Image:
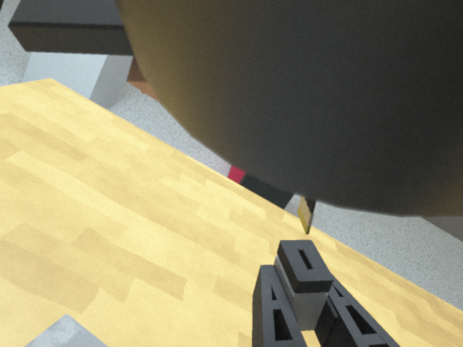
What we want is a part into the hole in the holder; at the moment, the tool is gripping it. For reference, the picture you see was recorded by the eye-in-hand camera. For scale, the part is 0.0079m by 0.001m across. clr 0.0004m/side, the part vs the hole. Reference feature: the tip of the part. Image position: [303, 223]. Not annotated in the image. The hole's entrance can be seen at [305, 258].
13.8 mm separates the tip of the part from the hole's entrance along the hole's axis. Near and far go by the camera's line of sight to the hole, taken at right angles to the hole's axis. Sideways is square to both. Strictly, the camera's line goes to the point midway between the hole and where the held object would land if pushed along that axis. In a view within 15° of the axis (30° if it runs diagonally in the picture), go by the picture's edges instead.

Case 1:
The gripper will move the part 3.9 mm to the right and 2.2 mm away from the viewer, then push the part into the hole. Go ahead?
No. Swing the part's rear end 2 degrees to the right and 21 degrees away from the viewer, pivoting on its tip. Then make that move, and push it straight in.

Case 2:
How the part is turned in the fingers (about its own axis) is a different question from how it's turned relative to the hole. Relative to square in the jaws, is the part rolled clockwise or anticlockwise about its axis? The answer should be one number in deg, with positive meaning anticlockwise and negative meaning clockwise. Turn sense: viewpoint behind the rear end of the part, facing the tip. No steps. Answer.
16
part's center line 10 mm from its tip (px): [307, 202]
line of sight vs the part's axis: 37 degrees
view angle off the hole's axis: 52 degrees
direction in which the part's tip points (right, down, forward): [0.01, 0.68, 0.74]
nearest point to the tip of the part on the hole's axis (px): [317, 223]
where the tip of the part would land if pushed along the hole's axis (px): [292, 258]
